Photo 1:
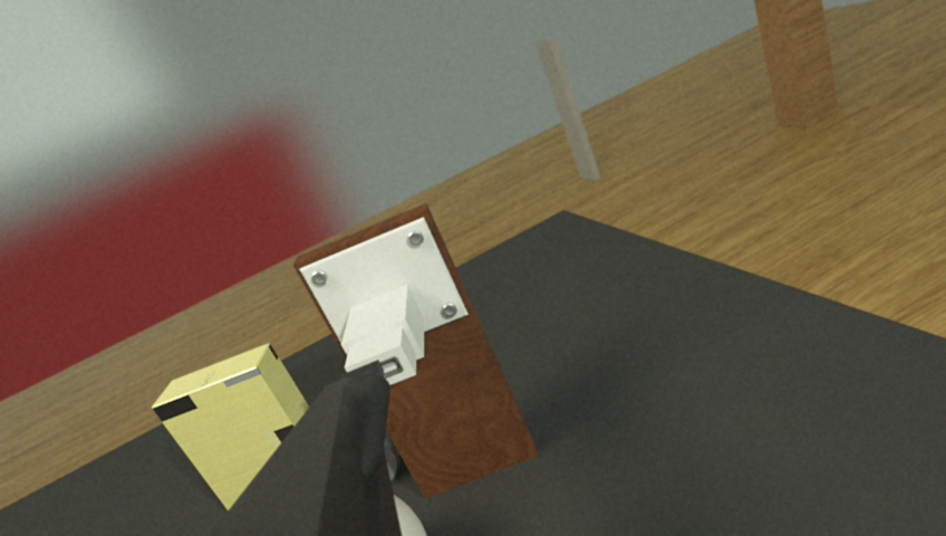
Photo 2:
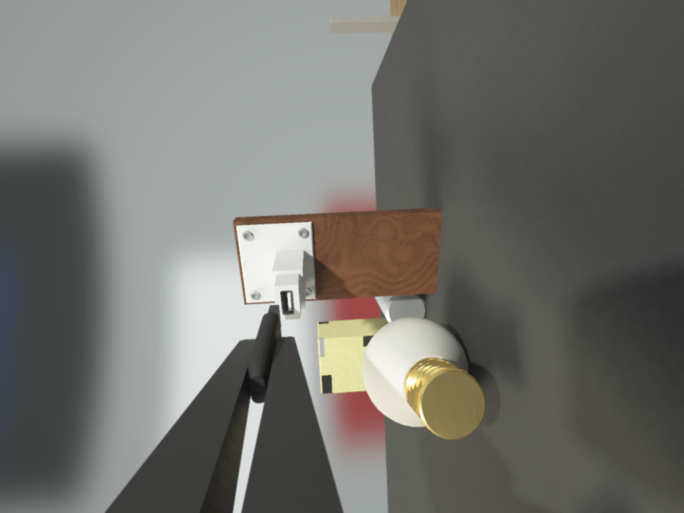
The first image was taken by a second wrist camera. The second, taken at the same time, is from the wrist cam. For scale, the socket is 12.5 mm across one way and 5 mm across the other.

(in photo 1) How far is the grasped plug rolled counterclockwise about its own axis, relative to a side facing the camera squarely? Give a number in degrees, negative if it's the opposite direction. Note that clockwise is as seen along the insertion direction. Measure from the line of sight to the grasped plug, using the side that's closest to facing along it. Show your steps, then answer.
Across its leading end, its midline runs from (345, 379) to (381, 365)
Square to the camera, that would run from (343, 369) to (383, 375)
So it's rolled about 35° counterclockwise
Final answer: +35

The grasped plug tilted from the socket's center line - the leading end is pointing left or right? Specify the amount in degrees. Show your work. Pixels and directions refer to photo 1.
Leading end at (363, 372)
10 mm back along its center line: (360, 389)
If it were straight, that would be at (360, 391)
The difference has a component of 0.3 px left
At about 3.56 px/mm, that's 0.3 / 3.56 = 0.1 mm
Its back end leans asin(0.1 / 10) = 1° that way, so its leading end points right
Final answer: right, 1 deg

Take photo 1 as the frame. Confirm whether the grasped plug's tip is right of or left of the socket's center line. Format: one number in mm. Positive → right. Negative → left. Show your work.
Leading end at (363, 372), socket at (380, 371)
Gap along the axis ≈ 7.0 mm
Pushed straight in, it lands at (365, 360)
Its miss has a component of 16.4 px left
Scale that way ≈ 3.23 px/mm
Offset = 16.4 / 3.23 = 5.1 mm
Final answer: -5.1

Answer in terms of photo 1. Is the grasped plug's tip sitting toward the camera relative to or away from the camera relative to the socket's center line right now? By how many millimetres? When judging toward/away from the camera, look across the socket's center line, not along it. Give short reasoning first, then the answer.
Photo 1: leading end at (363, 372), socket at (380, 371)
Photo 2: leading end at (275, 315), socket at (287, 302)
Let g be the gap along the axis, d the offset away from photo 1's camera, and s the offset to the right in photo 1
s ≈ -5.1 mm
In photo 1 it looks 0.9 mm out along the axis: 0.52 g + 0.85 d + 0.02 s = 0.9
In photo 2 it looks -4.8 mm across the axis (right is positive): 0.92 d + 0.38 s = -4.8
Solving: g = 7.0 mm, d = -3.1 mm
Final answer: toward, 3.1 mm
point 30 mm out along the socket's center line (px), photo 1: (373, 430)
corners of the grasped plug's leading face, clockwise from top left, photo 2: (269, 304), (279, 304), (281, 326), (272, 326)
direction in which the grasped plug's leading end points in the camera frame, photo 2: [-0.04, -0.36, 0.93]
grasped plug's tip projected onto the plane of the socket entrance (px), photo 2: (276, 308)

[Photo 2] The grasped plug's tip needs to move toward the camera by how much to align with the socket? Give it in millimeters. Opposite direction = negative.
+3.6

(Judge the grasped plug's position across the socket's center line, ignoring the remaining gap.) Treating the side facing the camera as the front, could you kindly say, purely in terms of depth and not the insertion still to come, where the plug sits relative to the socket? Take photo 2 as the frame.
Behind it
